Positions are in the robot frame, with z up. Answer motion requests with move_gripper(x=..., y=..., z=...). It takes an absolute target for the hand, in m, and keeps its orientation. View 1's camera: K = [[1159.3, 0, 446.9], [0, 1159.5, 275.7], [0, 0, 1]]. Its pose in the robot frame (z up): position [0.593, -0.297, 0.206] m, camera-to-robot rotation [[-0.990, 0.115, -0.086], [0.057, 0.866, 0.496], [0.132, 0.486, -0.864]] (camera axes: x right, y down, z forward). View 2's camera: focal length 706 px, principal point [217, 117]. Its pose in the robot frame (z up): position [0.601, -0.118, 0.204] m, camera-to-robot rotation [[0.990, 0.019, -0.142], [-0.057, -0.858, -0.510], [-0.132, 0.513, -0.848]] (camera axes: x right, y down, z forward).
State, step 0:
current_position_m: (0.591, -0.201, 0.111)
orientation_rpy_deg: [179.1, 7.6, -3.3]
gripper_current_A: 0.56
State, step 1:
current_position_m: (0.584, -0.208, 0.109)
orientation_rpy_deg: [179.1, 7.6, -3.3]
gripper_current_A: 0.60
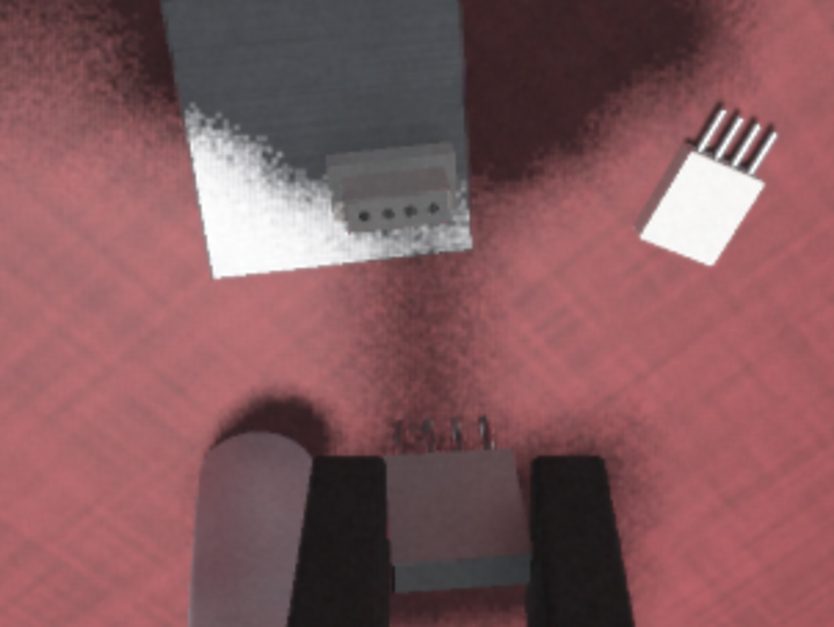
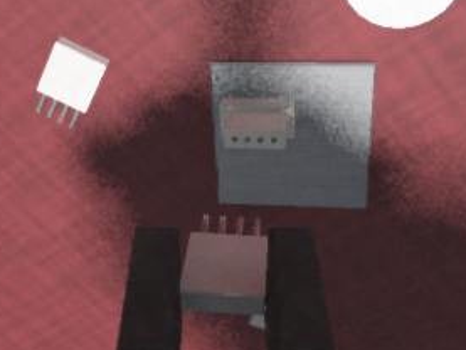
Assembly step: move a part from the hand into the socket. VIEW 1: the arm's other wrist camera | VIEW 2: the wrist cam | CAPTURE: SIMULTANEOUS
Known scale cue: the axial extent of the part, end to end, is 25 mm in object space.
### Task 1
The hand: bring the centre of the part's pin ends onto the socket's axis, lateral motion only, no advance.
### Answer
move_gripper(x=0.585, y=-0.216, z=0.109)

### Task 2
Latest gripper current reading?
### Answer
0.60 A
